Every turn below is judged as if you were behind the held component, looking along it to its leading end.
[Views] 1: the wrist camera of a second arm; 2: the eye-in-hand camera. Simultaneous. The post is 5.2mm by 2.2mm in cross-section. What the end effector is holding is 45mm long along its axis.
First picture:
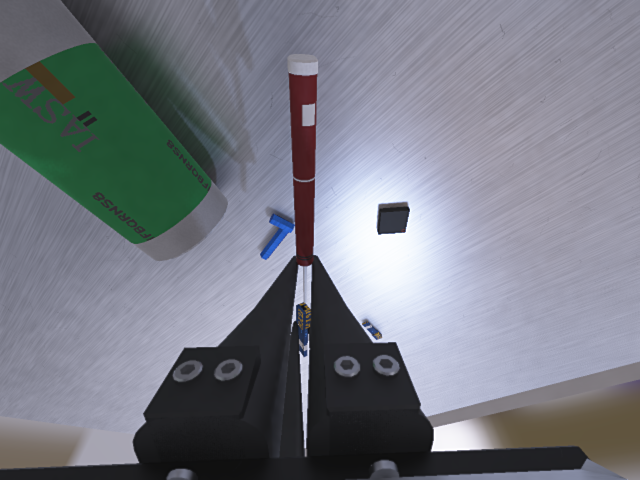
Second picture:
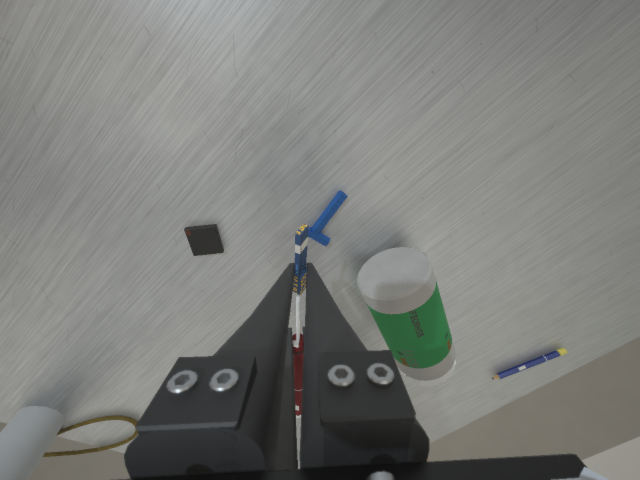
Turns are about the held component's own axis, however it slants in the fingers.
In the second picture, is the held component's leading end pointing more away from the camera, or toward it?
Away
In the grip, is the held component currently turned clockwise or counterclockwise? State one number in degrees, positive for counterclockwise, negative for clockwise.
-27
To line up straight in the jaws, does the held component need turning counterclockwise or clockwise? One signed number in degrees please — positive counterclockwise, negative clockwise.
27
